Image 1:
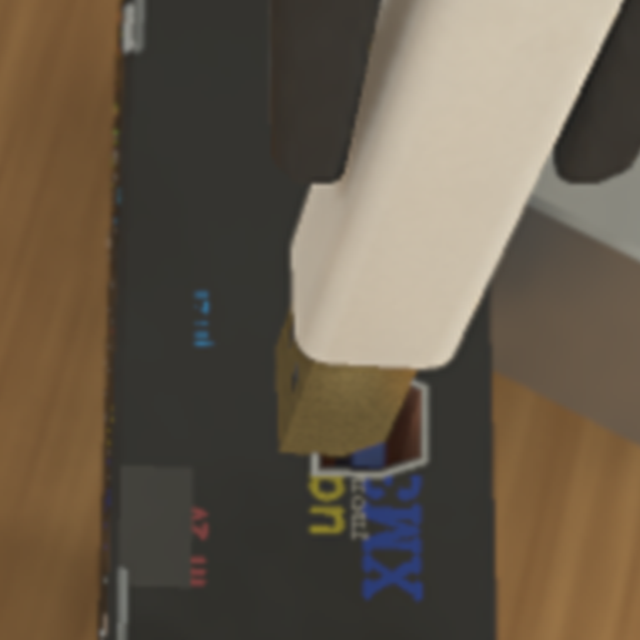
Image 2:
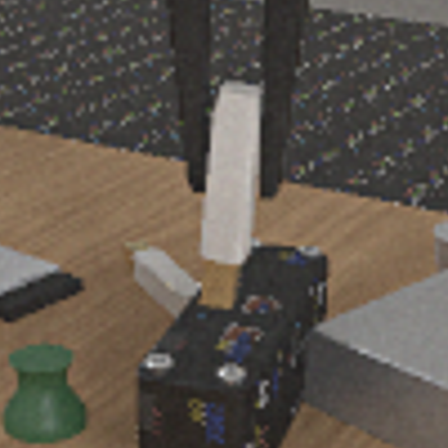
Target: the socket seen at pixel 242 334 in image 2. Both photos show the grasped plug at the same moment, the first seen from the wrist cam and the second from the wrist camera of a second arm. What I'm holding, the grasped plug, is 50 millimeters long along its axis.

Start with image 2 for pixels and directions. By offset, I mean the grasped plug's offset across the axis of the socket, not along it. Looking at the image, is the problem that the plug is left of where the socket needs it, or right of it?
It's left of it.

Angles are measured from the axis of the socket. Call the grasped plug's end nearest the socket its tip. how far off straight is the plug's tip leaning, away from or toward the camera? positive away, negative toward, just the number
+2°

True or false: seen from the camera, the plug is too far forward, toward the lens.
True

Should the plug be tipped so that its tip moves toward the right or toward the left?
Its tip should move toward the right.
